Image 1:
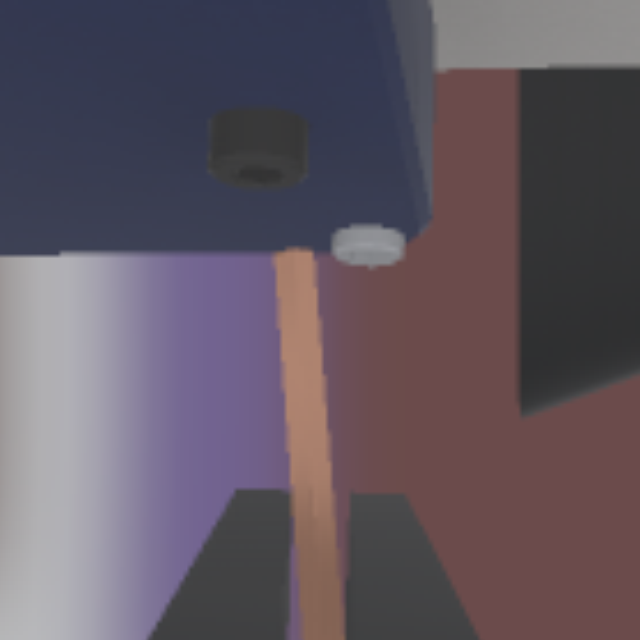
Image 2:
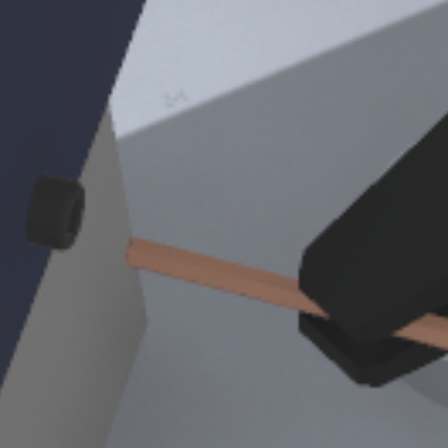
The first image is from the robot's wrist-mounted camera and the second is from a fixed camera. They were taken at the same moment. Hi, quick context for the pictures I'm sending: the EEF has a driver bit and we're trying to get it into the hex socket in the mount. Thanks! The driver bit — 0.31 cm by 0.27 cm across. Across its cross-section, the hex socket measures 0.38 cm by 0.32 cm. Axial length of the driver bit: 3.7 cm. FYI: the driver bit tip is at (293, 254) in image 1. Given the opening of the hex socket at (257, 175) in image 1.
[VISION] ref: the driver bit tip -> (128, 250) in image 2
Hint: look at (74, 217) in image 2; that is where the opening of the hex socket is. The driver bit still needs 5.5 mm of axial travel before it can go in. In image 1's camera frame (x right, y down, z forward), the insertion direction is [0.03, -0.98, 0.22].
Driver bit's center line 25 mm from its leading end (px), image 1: (321, 614)
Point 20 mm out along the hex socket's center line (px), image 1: (245, 457)
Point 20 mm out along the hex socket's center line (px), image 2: (275, 259)
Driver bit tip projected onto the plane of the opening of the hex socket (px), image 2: (74, 239)
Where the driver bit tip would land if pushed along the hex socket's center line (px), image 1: (296, 179)
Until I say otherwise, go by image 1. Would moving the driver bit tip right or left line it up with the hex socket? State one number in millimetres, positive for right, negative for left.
-2.7
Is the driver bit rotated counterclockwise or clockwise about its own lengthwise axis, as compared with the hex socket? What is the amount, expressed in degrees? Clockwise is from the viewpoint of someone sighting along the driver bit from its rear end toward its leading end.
Hard to tell from this view: probably between 16° clockwise and 15° counterclockwise. A closer look or another angle would help.
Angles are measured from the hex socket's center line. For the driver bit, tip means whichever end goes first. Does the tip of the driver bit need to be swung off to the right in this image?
Yes.
